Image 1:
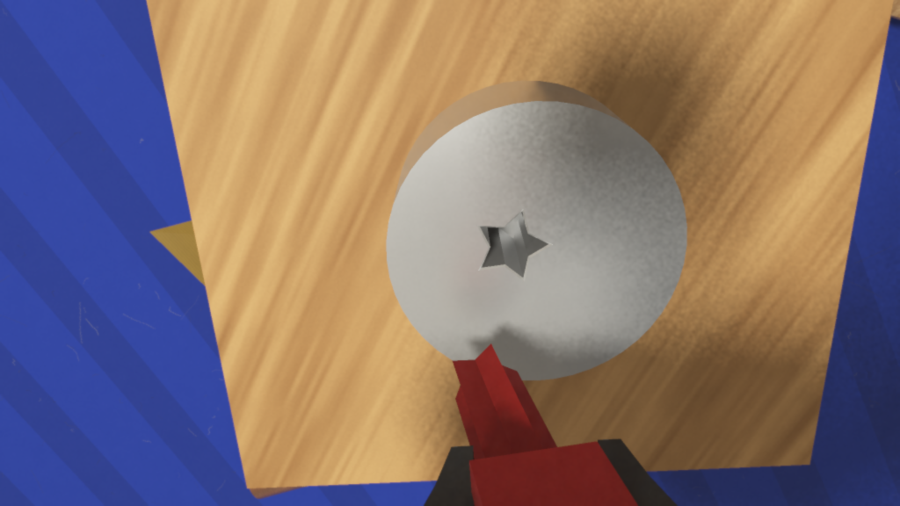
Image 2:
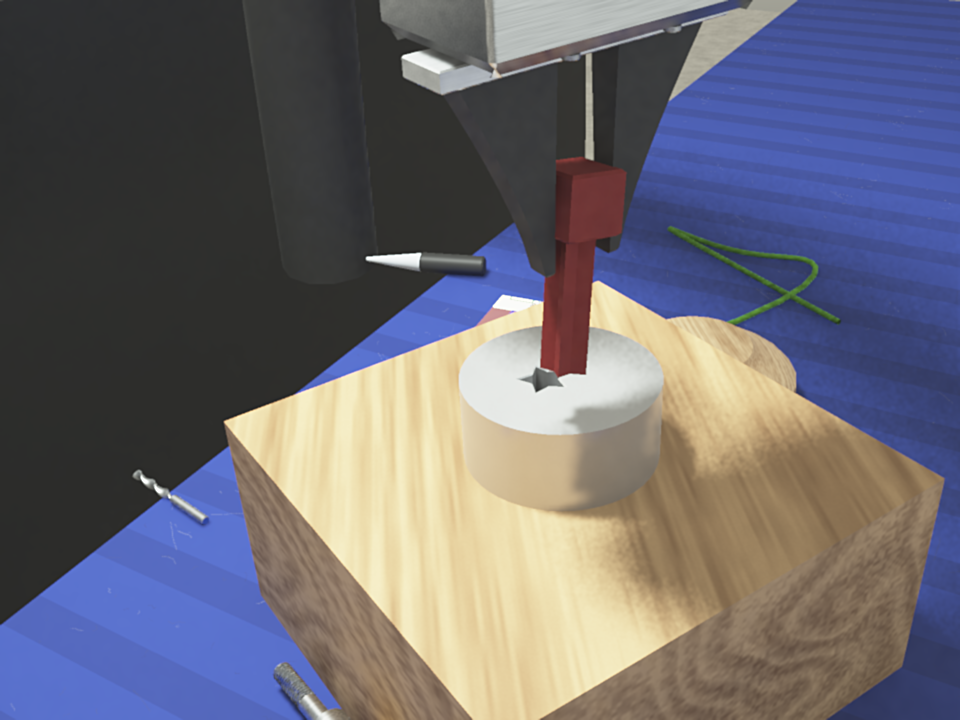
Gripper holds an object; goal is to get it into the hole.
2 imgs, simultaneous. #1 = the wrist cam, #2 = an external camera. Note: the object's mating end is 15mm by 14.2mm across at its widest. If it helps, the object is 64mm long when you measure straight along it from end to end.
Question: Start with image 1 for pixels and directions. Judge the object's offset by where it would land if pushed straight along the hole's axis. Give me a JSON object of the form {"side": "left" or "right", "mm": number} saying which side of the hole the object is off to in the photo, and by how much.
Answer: {"side": "left", "mm": 10.6}
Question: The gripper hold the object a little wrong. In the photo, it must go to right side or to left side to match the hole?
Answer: Right side
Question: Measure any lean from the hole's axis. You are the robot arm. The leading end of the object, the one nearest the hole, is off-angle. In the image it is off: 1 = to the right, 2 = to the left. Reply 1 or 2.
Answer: 2
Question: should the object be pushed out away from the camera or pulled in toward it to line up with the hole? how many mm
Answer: pulled in toward the camera, 21.8 mm
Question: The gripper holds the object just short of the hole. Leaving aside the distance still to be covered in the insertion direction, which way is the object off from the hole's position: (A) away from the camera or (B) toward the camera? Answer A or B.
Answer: A
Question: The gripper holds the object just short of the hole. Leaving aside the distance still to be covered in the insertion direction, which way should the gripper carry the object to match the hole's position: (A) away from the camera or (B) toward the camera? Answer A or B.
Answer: B
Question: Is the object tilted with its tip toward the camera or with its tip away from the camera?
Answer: It's tilted 4° with its tip away from the camera.
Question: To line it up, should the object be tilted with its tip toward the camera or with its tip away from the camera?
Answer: Tilt it 4° with its tip toward the camera.
